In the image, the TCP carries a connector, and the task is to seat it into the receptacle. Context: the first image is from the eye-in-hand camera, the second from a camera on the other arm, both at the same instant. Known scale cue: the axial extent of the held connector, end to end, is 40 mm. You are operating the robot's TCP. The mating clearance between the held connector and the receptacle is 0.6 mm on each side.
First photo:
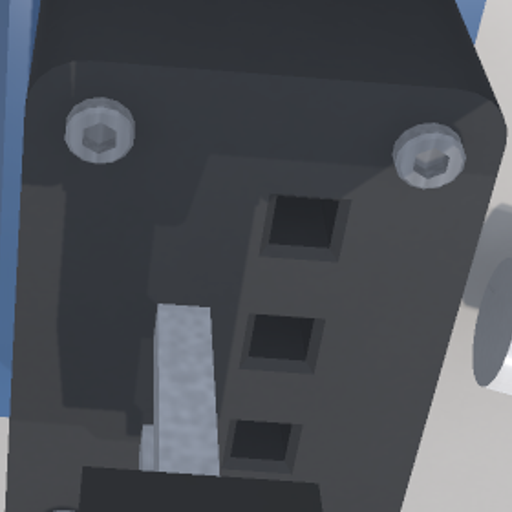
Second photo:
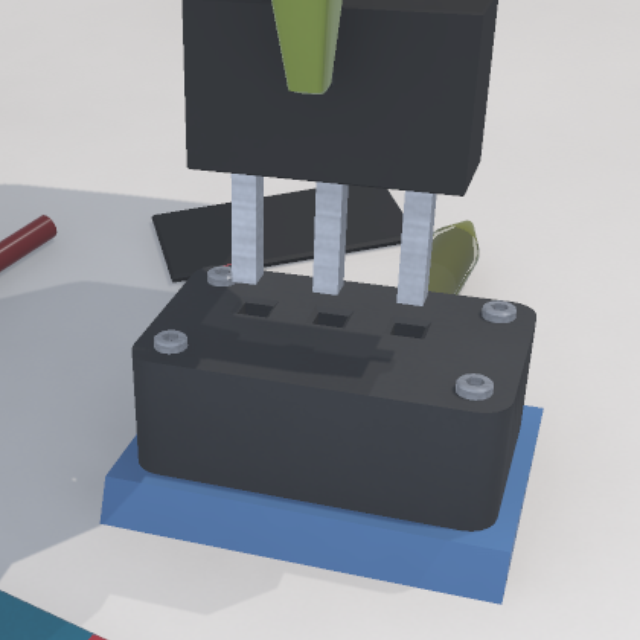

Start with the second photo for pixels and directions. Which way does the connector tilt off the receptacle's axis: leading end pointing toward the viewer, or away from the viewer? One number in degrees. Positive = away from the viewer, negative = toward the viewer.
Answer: 0

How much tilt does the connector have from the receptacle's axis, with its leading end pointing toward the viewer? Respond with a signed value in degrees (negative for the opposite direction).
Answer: 0

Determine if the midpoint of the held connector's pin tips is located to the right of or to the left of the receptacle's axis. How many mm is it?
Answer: 0.4 mm left

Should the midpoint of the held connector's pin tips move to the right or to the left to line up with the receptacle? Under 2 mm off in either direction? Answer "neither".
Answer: neither

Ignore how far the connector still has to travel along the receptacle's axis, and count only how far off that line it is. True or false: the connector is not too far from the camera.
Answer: True

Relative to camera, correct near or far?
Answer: Far
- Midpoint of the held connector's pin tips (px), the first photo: x=164, y=443
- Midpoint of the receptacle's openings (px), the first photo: x=281, y=344
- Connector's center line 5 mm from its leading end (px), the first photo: x=165, y=499
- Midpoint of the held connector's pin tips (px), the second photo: x=328, y=288
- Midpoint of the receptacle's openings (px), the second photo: x=329, y=316
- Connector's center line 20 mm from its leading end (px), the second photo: x=333, y=151
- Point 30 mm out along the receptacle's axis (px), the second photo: x=338, y=123
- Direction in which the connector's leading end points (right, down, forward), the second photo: [0.03, 0.83, 0.55]
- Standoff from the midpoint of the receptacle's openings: 9.3 mm
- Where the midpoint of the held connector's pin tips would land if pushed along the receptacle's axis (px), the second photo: x=325, y=346
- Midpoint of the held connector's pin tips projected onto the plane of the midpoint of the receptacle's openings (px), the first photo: x=163, y=352
